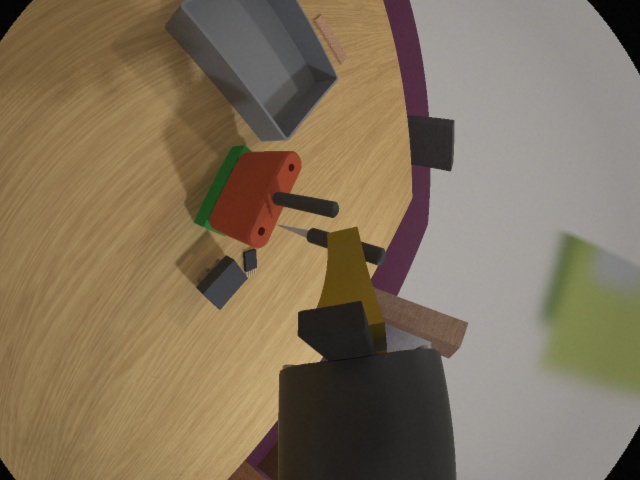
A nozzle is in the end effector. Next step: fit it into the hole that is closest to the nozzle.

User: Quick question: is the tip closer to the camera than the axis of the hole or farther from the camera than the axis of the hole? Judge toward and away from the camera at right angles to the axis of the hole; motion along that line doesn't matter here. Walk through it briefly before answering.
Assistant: Tip at [278, 225], hole at [261, 231]
Gap along the axis ≈ 4.4 mm
Pushed straight in, it lands at [273, 223]
Its miss has a component of 9.4 px farther from the camera
Scale that way ≈ 1.18 px/mm
Offset = 9.4 / 1.18 = 8.0 mm
=> farther

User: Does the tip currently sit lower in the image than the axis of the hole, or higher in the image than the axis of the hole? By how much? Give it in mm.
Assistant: 6.7 mm higher
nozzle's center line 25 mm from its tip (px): [310, 235]
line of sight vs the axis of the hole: 43 degrees
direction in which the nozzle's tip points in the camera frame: [-0.78, -0.28, 0.56]
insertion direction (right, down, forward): [-0.78, -0.28, 0.56]
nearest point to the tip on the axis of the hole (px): [266, 233]
